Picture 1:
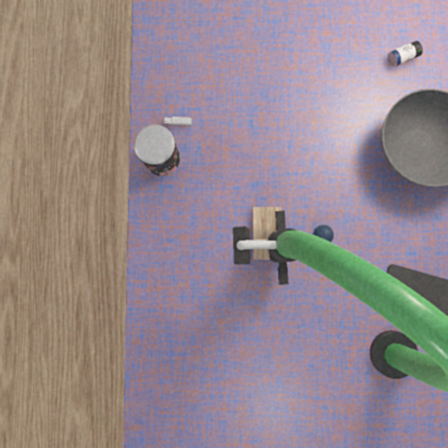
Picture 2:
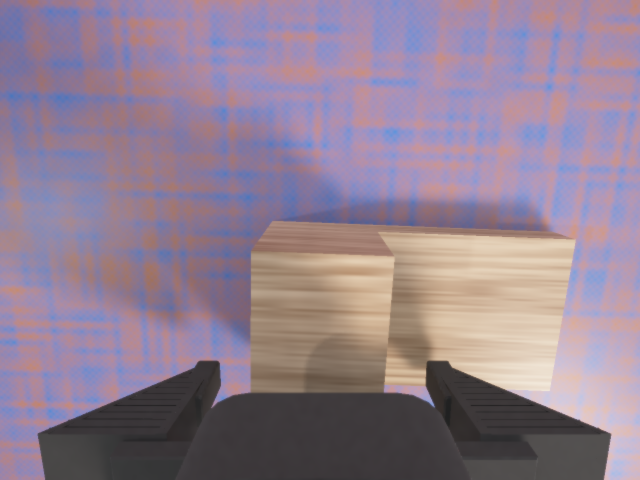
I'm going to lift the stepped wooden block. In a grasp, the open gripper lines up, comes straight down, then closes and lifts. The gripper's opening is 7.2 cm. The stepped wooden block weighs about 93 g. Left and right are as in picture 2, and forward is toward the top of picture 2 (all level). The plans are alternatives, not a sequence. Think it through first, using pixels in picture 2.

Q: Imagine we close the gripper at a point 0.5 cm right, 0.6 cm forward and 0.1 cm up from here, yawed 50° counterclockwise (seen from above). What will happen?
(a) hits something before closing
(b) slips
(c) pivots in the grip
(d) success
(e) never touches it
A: Open fingertips: (271, 427) and (406, 281)
Their height above the table: 2.0 cm
Way in: clear.
The fingers overlap it by 2.7 cm from their tips.
They meet a corner or a slope.
That's too steep for friction to hold.
Answer: b

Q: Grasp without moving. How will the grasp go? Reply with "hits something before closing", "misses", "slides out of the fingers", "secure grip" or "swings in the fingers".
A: Open fingertips: (220, 373) and (425, 373)
Their height above the table: 1.9 cm
Way in: clear.
The fingers overlap it by 2.8 cm from their tips.
Width at the pads: 3.7 cm
Once gripped, the pads press on it head-on.
Weight: about 93 g
Center of mass: (372, 315), 2.8 cm horizontally from the middle of where it's gripped
The pads can hold that.
Answer: secure grip
